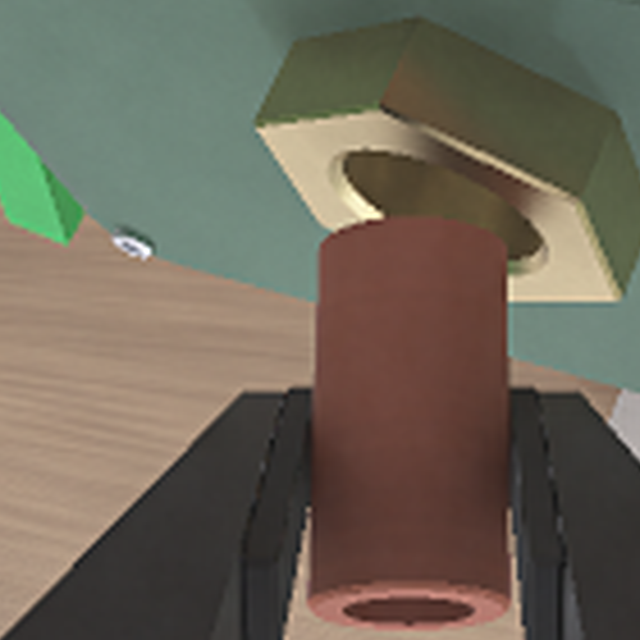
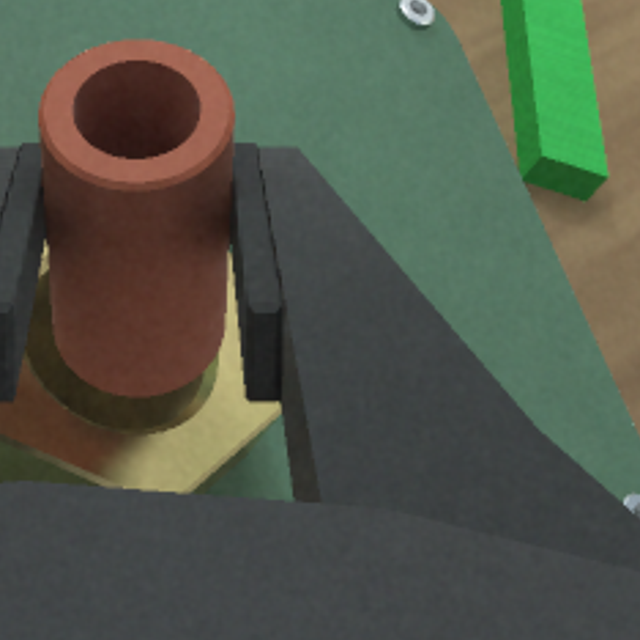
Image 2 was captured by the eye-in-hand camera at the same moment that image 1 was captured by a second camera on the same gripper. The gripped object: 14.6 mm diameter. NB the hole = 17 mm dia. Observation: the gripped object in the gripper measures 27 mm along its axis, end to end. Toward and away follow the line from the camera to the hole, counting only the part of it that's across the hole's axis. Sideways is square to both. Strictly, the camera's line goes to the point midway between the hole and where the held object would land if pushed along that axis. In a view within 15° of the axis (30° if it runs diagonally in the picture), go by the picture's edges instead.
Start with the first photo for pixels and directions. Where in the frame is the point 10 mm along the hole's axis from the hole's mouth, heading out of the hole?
[387, 326]
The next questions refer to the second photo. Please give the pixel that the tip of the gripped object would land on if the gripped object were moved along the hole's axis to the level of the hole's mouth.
[121, 345]
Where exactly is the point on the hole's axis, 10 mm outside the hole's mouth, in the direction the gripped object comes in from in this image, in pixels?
[162, 271]
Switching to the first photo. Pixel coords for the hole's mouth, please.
[437, 215]
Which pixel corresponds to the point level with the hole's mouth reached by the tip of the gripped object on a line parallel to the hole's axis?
[433, 208]
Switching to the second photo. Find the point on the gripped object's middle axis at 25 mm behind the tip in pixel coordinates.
[137, 129]
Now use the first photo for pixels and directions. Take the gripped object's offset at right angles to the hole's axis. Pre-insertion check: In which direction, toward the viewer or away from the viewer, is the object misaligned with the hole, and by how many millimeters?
Toward the viewer, 1 mm
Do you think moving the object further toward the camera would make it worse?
Yes
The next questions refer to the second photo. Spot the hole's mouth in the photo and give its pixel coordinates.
[118, 334]
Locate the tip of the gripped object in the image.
[139, 320]
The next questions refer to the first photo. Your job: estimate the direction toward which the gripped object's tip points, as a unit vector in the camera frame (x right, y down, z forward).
[-0.01, -0.90, 0.43]
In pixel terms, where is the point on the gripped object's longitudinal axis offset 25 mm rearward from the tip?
[409, 576]
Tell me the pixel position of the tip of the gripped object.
[413, 253]
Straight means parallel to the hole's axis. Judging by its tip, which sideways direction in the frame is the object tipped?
Left
